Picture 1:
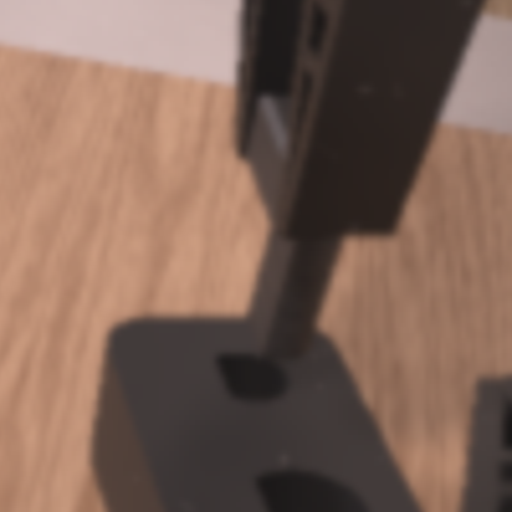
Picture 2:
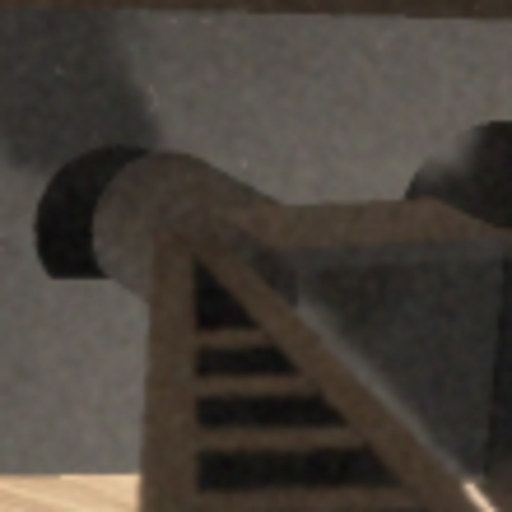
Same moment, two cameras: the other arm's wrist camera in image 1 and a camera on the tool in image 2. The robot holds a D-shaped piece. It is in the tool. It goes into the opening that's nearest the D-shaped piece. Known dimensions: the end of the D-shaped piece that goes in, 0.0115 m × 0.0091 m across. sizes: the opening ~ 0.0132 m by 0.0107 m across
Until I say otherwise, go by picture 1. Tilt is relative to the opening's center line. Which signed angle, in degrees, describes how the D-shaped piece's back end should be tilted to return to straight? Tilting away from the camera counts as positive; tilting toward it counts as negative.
+10°
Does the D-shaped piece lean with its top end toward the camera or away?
toward
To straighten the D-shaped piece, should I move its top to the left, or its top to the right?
Top to the left
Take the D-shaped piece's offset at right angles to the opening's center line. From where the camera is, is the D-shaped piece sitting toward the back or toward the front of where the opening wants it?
front
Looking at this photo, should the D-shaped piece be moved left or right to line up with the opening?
It should be moved left.
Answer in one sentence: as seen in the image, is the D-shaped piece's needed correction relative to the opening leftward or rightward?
Its needed correction is leftward.
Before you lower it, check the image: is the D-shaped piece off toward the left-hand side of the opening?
No
